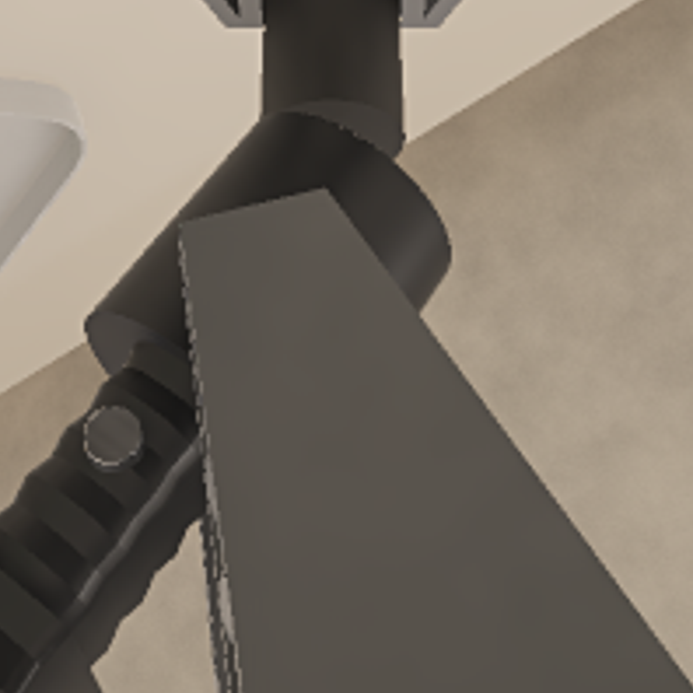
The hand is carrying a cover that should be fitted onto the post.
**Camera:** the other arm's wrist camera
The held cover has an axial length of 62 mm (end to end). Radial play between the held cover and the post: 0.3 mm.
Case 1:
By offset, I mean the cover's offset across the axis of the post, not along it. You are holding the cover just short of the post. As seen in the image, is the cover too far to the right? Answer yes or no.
Yes

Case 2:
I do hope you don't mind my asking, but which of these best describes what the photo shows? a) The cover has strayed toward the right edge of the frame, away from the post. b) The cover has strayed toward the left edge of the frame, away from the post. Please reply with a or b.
a

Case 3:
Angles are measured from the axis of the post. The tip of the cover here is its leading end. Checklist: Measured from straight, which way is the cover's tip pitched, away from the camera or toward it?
The tip is pitched 6° away from the camera.

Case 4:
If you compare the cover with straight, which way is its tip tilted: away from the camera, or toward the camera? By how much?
Away from the camera, 6 degrees

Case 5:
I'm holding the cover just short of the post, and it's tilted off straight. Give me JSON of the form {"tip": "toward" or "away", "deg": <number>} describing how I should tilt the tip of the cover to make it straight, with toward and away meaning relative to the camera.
{"tip": "toward", "deg": 6}

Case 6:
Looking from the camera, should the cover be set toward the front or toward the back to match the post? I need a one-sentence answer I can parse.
It should be set toward the back.

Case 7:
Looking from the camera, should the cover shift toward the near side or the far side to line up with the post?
Far side

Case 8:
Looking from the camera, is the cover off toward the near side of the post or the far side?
Near side

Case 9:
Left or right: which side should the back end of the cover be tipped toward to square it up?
Right

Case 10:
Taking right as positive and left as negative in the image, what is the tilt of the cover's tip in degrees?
33°

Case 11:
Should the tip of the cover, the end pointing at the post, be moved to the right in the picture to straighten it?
No
